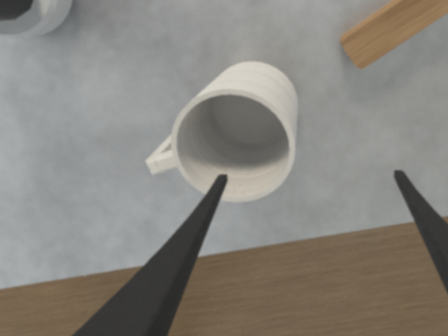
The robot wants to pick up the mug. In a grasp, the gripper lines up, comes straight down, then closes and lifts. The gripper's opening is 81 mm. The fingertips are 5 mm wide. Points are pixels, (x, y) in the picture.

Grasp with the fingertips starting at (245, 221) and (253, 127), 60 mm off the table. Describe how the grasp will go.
It's held firmly, and lifts cleanly.
